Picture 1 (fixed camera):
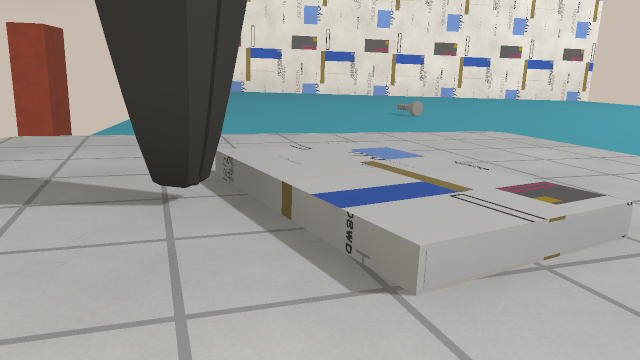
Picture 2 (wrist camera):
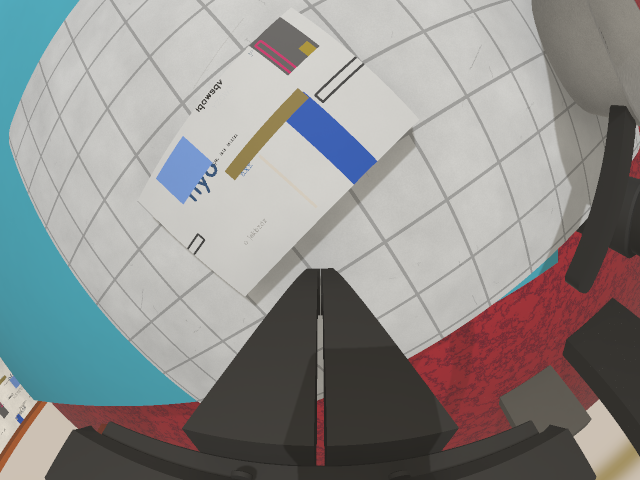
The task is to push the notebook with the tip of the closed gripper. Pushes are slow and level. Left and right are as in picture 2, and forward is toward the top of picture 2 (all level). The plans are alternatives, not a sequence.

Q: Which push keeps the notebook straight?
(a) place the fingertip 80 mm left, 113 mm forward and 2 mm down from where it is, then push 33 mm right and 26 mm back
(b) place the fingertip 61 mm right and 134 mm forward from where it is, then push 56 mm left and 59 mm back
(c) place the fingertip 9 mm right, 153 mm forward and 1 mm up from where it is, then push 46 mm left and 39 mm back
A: (a)
